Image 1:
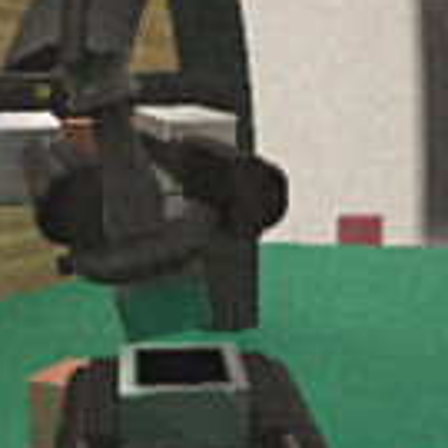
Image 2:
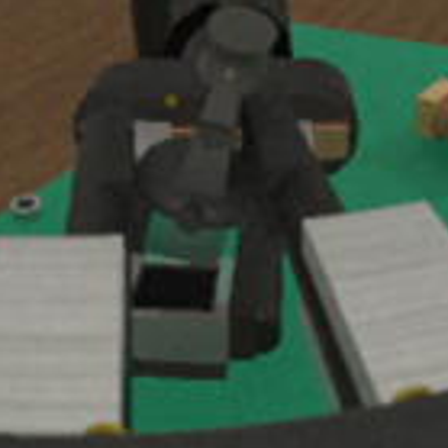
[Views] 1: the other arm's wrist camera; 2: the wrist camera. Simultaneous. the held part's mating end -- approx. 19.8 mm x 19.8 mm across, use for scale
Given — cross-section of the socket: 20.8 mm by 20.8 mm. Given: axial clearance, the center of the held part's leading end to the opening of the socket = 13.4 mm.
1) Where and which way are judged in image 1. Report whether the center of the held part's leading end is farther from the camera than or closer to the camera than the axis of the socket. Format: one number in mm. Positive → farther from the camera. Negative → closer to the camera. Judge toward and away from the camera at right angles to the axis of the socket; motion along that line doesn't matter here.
-3.5

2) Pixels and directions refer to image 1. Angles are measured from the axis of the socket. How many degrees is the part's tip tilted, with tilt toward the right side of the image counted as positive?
14.7°

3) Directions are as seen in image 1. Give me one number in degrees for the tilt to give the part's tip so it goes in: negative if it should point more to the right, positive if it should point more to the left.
+14.7°
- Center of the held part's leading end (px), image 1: (170, 320)
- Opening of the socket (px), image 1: (180, 365)
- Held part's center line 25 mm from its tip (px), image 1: (141, 222)
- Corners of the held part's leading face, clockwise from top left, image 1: (133, 316), (206, 296), (211, 324), (130, 345)
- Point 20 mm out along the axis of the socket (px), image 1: (180, 289)
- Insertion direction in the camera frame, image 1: [0.02, 1.00, 0.05]
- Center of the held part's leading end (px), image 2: (185, 241)
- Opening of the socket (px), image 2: (175, 286)
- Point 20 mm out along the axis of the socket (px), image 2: (172, 228)
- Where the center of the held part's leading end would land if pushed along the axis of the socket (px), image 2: (186, 279)
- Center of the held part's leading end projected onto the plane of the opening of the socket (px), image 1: (170, 371)
